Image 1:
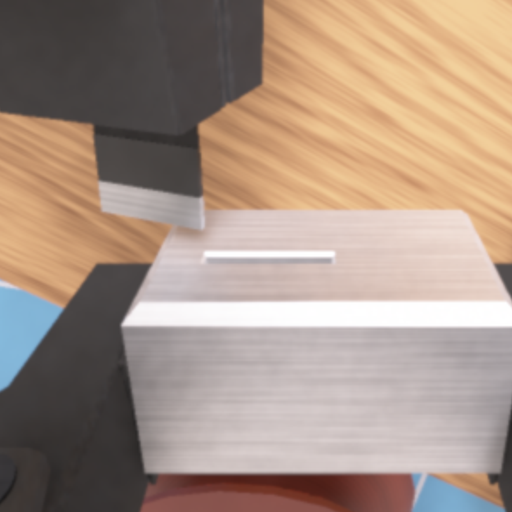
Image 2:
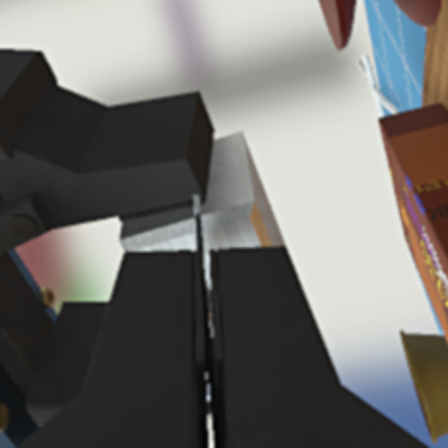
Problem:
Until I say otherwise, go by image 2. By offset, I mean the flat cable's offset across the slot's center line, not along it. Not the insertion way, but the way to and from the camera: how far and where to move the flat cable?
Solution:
15 mm farther from the camera
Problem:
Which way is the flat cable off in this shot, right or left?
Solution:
It's off to the left.
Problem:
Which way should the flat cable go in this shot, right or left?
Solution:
It should go right.
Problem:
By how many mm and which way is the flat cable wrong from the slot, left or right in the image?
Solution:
1 mm left
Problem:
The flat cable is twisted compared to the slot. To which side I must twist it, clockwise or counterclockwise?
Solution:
Counterclockwise
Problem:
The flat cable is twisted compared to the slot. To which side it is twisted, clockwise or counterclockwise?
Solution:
Clockwise
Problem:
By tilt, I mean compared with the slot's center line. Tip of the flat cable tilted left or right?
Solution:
Left
